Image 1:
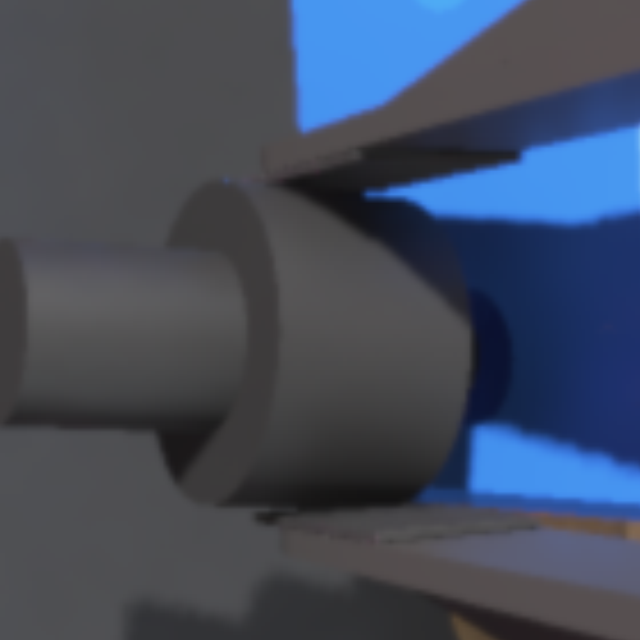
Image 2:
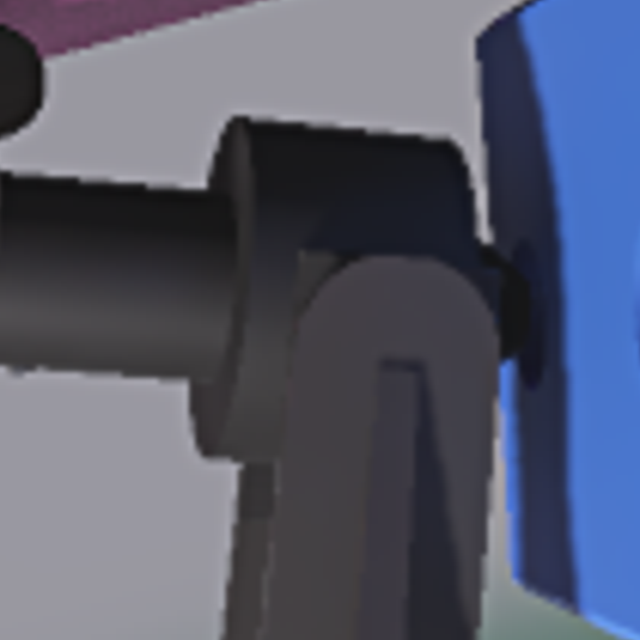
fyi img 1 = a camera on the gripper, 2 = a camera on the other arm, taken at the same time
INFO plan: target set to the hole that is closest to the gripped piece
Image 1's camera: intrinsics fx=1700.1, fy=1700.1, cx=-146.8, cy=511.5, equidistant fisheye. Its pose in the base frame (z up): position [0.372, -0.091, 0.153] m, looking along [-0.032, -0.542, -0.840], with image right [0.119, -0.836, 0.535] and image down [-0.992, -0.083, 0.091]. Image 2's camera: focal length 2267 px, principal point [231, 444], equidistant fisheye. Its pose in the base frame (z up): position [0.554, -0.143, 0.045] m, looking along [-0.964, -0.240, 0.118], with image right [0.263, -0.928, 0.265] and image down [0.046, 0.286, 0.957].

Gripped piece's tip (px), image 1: [460, 357]
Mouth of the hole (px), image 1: [465, 357]
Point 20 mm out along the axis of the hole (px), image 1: [281, 361]
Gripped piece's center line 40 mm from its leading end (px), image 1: [27, 332]
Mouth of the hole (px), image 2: [526, 314]
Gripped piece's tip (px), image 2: [519, 314]
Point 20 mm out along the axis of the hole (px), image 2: [278, 331]
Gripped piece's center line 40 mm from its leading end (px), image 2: [18, 270]
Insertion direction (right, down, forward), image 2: [0.99, -0.07, 0.10]
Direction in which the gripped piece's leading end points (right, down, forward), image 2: [0.98, 0.07, 0.18]
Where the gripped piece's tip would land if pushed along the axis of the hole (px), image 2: [526, 314]
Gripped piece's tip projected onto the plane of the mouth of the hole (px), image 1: [465, 357]
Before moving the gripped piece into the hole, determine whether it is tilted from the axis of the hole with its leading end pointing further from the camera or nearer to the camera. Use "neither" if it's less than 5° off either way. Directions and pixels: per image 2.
neither
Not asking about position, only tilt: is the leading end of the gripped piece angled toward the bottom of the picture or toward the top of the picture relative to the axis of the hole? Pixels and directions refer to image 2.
Down
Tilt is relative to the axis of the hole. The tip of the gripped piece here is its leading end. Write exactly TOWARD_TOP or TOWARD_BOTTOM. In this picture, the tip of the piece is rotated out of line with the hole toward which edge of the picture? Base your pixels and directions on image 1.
TOWARD_BOTTOM
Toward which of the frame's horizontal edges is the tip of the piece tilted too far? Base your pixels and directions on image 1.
Toward the bottom edge
